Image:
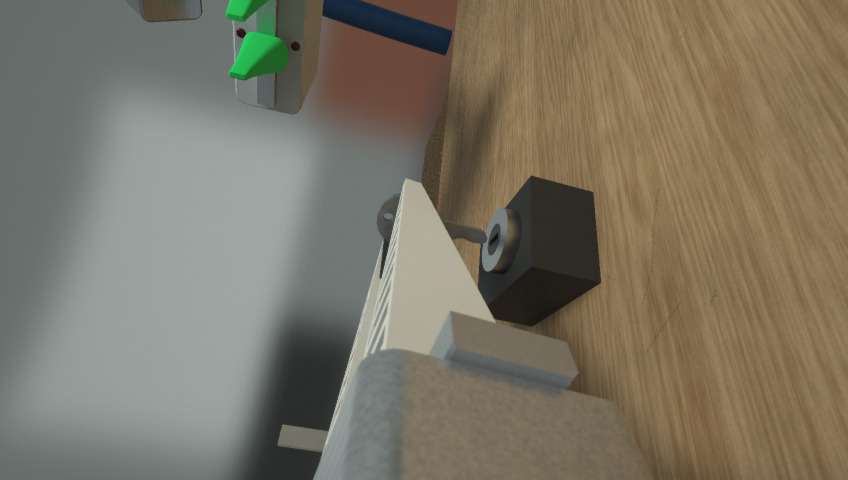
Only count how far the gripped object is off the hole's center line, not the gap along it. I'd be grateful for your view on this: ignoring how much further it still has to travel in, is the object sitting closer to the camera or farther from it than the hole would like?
farther
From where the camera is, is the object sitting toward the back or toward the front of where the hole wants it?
back
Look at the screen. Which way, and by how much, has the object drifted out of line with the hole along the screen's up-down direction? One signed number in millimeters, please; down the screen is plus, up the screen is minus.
+0.8 mm
